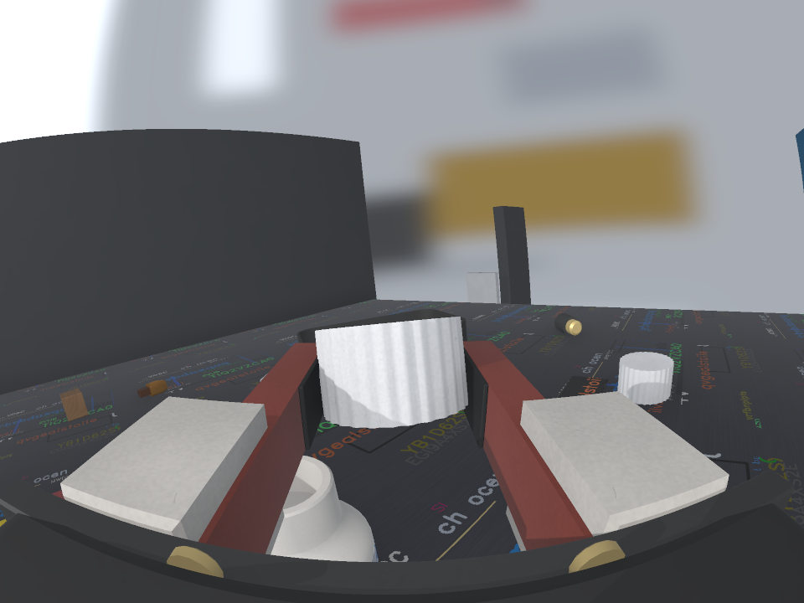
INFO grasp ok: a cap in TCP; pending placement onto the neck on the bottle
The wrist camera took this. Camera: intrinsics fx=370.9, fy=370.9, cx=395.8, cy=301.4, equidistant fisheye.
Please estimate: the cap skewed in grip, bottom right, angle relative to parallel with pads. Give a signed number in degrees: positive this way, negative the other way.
5
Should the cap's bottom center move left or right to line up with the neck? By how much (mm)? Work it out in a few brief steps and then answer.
Bottom at (396, 408), neck at (277, 482)
Gap along the axis ≈ 20.5 mm
Pushed straight on, it lands at (403, 468)
Its miss has a component of 127.6 px right
Scale that way ≈ 3.33 px/mm
Offset = 127.6 / 3.33 = 38.3 mm
=> Left, 38.3 mm
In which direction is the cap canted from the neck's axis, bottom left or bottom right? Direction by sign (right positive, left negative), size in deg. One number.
-4
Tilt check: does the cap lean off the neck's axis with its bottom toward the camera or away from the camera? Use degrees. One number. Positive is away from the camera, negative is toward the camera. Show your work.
If it were straight, the cap would be seen about 65° from end-on
It's seen about 78° from end-on
Its rear end leans 78 - 65 = 13° away from the camera, so its bottom points toward the camera
=> -13
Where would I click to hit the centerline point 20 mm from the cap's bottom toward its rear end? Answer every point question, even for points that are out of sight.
(389, 337)
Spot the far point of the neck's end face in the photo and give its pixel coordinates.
(278, 455)
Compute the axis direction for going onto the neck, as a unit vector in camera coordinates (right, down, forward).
[0.11, 0.98, 0.15]
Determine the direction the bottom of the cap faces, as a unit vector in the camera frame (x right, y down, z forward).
[0.10, 0.99, -0.07]
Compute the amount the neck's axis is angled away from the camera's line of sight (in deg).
57 deg
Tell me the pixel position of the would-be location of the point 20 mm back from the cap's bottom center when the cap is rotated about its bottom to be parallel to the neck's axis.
(387, 339)
